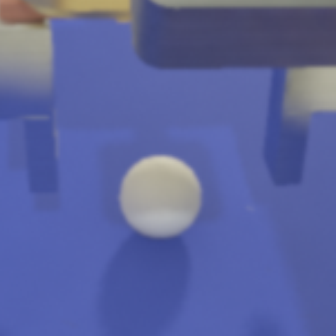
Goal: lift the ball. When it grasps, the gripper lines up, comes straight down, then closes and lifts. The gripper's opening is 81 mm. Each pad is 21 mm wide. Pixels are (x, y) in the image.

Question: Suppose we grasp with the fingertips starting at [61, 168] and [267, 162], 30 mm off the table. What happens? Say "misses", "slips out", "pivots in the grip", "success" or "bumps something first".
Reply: slips out
